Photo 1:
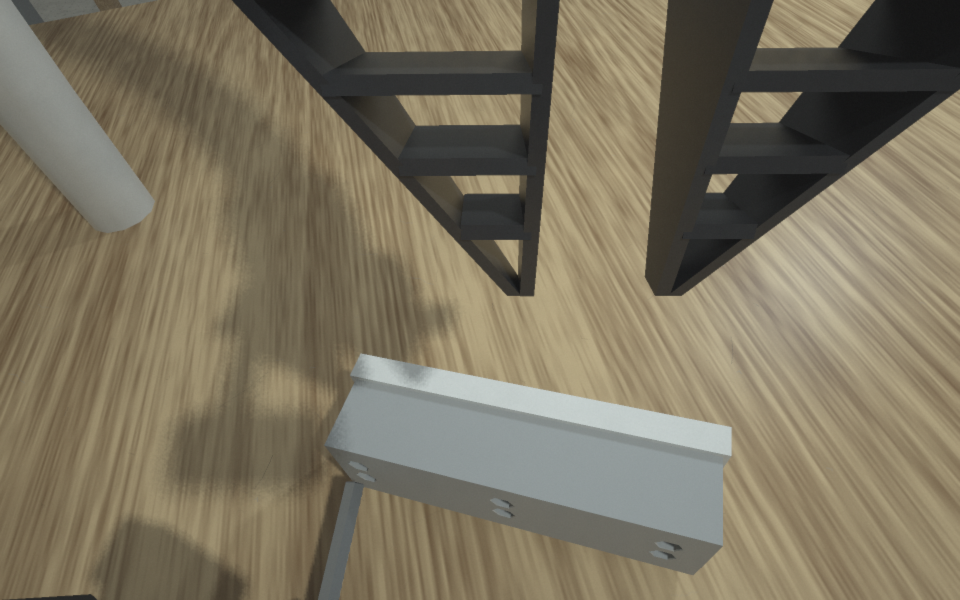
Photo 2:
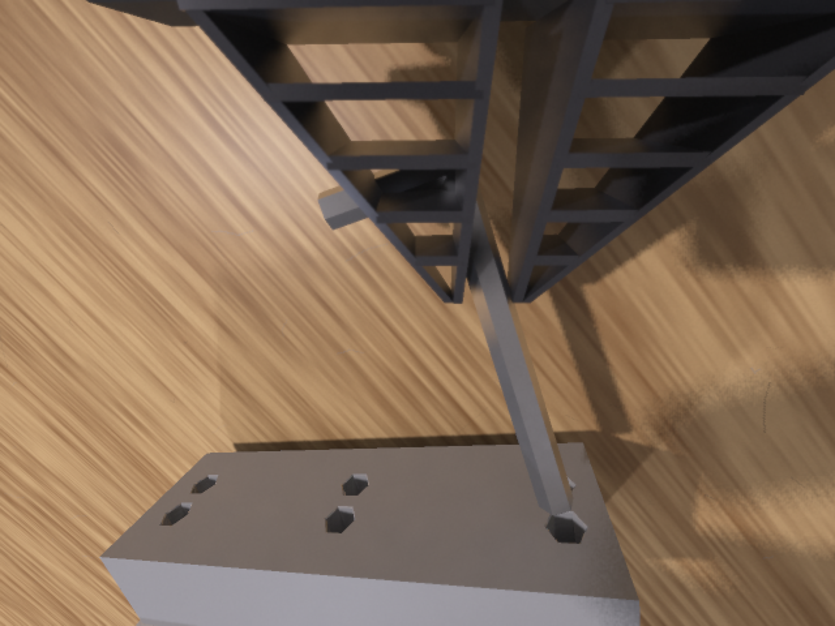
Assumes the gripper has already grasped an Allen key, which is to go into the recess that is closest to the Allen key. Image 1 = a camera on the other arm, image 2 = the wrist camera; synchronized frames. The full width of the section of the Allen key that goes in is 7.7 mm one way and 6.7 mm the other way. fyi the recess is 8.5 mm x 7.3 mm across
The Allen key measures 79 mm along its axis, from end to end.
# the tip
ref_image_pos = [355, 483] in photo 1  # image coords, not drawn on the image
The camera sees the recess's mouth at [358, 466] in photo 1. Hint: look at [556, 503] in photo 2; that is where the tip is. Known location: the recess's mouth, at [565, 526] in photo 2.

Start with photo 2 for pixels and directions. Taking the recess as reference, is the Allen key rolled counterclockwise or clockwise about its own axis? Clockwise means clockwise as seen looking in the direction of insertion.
Counterclockwise

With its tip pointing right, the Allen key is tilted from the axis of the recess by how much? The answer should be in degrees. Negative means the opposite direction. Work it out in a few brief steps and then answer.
Tip at [556, 503]
50 mm back along its center line: [490, 290]
If it were straight, that would be at [531, 290]
The difference has a component of 42.9 px left
At about 5.43 px/mm, that's 42.9 / 5.43 = 7.9 mm
Its back end leans asin(7.9 / 50) = 9° that way, so its tip points right
=> 9

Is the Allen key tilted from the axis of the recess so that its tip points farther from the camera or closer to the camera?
Closer
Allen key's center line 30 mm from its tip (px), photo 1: [334, 573]
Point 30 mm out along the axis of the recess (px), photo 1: [323, 548]
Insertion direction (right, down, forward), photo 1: [0.27, -0.76, 0.59]
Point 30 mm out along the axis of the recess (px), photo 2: [553, 414]
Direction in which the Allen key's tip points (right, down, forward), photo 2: [0.32, 0.94, 0.12]
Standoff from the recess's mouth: 6.3 mm
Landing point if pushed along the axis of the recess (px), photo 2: [559, 525]
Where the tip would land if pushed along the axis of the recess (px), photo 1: [362, 467]
